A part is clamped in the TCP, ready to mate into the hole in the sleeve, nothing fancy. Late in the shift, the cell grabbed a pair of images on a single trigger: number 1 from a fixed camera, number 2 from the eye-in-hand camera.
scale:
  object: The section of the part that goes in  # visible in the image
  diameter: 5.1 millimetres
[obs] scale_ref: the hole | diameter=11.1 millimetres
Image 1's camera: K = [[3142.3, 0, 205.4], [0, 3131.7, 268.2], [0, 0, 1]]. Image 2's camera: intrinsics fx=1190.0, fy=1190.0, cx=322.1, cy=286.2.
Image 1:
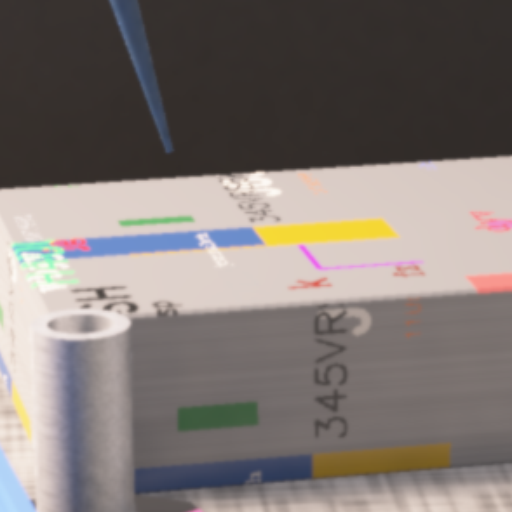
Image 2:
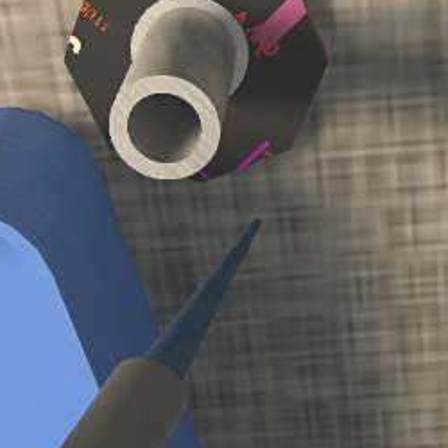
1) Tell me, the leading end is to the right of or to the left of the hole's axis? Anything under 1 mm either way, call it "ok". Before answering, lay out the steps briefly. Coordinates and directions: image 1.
Leading end at (169, 151), hole at (80, 323)
Gap along the axis ≈ 29.3 mm
Pushed straight in, it lands at (173, 324)
Its miss has a component of 92.7 px right
Scale that way ≈ 6.12 px/mm
Offset = 92.7 / 6.12 = 15.1 mm
Final answer: right
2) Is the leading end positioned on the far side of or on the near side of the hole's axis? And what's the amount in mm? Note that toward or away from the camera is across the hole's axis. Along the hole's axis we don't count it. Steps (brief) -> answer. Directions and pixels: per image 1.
Image 1: leading end at (169, 151), hole at (80, 323)
Image 2: leading end at (257, 221), hole at (164, 128)
Let g be the gap along the axis, d the offset away from image 1's camera, and s the offset to the right in image 1
s ≈ 15.2 mm
In image 1 it looks 27.4 mm out along the axis: 0.95 g + 0.3 d = 27.4
In image 2 it looks 7.2 mm out along the axis: 0.38 g - 0.85 d - 0.35 s = 7.2
Solving: g = 29.3 mm, d = -1.6 mm
Final answer: near side, 1.6 mm
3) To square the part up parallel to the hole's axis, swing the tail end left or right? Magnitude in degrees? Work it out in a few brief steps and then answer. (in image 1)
Leading end at (169, 151)
20 mm back along its center line: (134, 36)
If it were straight, that would be at (167, 29)
The difference has a component of 33.0 px left
At about 6.3 px/mm, that's 33.0 / 6.3 = 5.2 mm
Its tail end leans asin(5.2 / 20) = 15° that way, so its leading end points right
Final answer: right, 15 degrees
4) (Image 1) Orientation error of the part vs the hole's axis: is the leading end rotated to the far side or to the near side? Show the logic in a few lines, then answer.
If it were straight, the part would be seen about 76° from end-on
It's seen about 72° from end-on
Its tail end leans 76 - 72 = 4° to the near side, so its leading end points to the far side
Final answer: far side
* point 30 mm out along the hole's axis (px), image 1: (75, 146)
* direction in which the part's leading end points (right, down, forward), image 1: [0.27, 0.90, 0.34]
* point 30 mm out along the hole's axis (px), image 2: (135, 216)
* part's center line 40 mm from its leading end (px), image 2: (132, 416)
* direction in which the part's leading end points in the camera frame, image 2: [0.26, -0.52, 0.81]
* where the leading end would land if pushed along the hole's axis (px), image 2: (268, 135)
